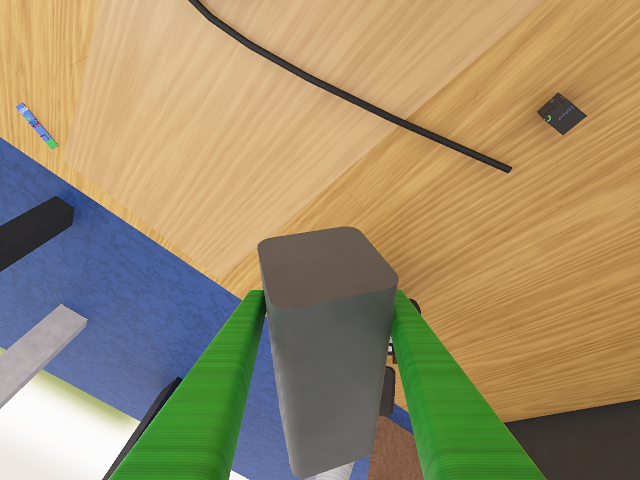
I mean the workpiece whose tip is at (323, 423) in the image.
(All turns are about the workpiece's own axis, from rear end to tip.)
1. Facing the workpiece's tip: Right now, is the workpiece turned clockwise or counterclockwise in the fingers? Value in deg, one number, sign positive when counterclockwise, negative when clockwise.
-17
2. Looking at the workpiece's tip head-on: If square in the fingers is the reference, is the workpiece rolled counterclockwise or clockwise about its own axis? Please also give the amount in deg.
17° clockwise
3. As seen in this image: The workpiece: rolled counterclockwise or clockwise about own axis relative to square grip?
Counterclockwise
